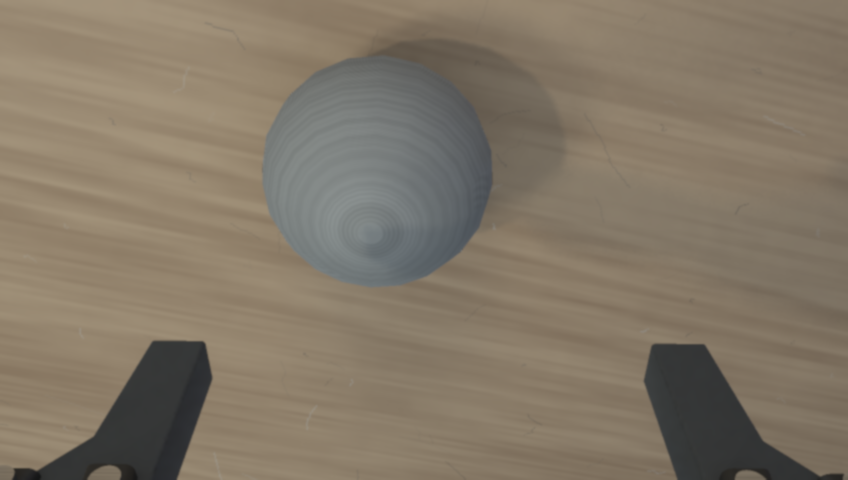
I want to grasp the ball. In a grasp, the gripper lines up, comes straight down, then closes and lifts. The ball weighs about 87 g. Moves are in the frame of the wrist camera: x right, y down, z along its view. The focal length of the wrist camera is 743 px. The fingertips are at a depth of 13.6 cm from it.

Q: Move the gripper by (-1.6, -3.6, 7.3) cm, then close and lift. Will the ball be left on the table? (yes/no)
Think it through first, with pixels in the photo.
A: Open fingertips: (225, 191) and (510, 192)
Their height above the table: 4.0 cm
Way in: clear.
The fingers overlap it by 2.5 cm from their tips.
Width at the pads: 6.2 cm
Once gripped, the pads press on it about 10° from head-on.
Weight: about 87 g
Center of mass: (378, 172), 0.3 cm horizontally from the middle of where it's gripped
The pads can hold that.
Answer: no
